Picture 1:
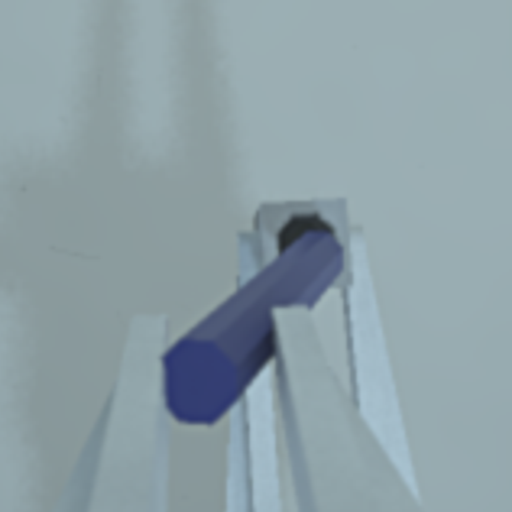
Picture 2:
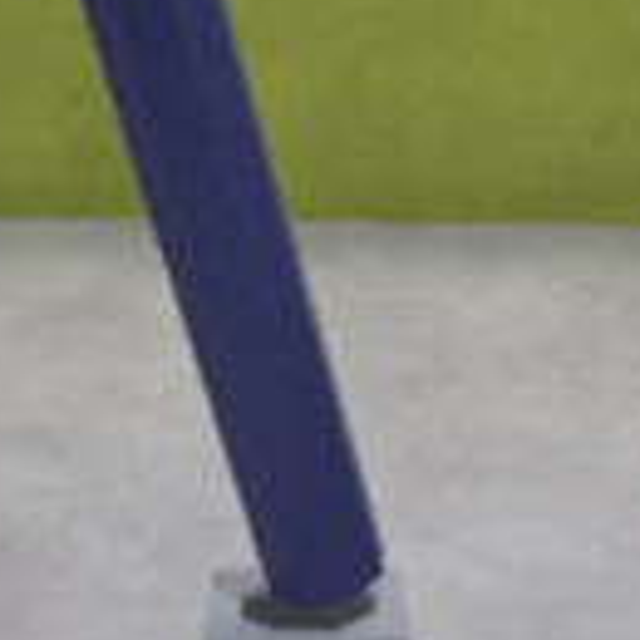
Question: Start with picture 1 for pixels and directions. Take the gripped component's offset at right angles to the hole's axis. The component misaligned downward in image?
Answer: Yes

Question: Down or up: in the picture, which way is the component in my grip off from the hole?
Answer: down

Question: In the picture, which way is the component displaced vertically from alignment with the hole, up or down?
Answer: Down

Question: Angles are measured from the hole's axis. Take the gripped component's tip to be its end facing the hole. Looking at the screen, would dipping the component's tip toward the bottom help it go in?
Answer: Yes

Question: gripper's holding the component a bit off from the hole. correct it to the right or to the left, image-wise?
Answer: to the left

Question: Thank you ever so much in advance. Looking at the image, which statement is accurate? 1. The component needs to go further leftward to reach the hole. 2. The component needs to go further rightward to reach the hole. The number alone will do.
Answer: 1

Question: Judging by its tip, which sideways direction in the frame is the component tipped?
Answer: Right

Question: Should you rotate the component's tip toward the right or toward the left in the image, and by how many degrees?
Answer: Toward the left, 13.6°

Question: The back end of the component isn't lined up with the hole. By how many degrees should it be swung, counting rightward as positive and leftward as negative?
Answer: +13.6°
